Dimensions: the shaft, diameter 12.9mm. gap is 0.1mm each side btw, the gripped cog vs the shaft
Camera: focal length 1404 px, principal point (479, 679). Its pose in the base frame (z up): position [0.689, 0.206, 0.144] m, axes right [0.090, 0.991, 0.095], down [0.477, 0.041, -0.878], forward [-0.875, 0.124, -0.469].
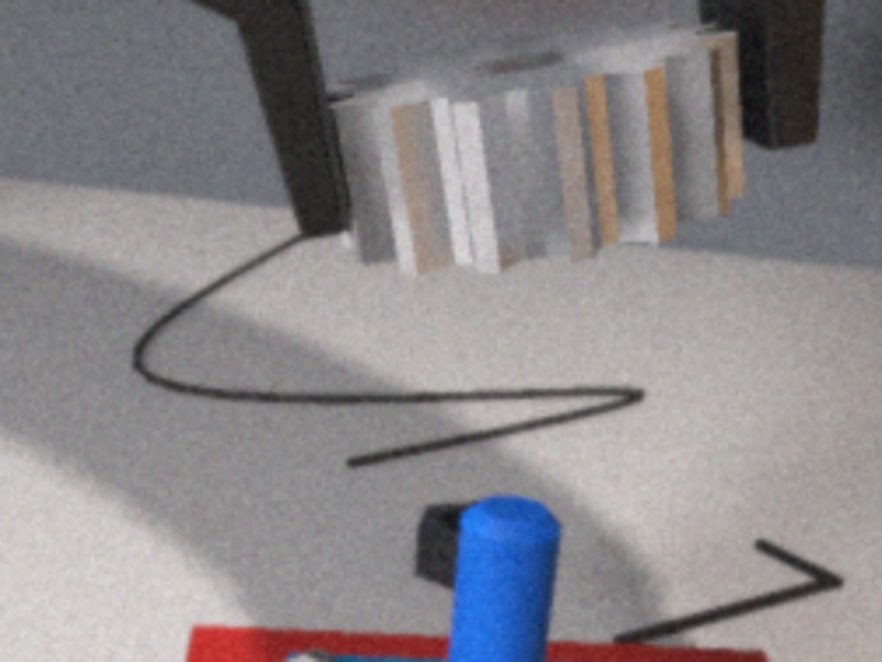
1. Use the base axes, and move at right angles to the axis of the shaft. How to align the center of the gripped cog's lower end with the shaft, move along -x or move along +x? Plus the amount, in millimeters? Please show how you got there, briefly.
Move right ≈ 0.6 mm, along [0.15, 0.99, 0.00]
Move farther from the camera ≈ -2.8 mm, along [-0.99, 0.15, 0.00]
x: 0.6 × 0.15 + -2.8 × -0.99 = 2.9 mm
Answer: 2.9 mm +x
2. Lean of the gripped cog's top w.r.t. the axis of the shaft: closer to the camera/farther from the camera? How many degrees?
3 deg closer
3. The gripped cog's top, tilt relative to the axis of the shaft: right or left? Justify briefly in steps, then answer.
Bottom at (541, 215)
10 mm back along its center line: (530, 124)
If it were straight, that would be at (551, 123)
The difference has a component of 21.1 px left
At about 8.9 px/mm, that's 21.1 / 8.9 = 2.4 mm
Its top leans asin(2.4 / 10) = 14° that way, so its bottom points right
Answer: Left
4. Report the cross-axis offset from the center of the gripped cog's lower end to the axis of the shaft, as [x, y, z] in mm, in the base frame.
[2.9, 0.2, 0.0]
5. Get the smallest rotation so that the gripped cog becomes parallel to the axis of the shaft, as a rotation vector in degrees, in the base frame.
[-14, -1, 0]
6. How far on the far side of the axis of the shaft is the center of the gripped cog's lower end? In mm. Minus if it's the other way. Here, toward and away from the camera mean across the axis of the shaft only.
2.8
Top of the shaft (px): (513, 508)
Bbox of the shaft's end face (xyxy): [478, 495, 548, 521]
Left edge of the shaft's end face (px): (478, 504)
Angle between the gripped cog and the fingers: 0 deg
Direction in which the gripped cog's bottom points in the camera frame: [0.15, 0.85, 0.50]
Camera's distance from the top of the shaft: 17.8 cm
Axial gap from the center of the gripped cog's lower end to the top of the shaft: 35.1 mm
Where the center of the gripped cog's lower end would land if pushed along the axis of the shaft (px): (509, 499)
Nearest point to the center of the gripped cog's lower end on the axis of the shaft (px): (546, 220)
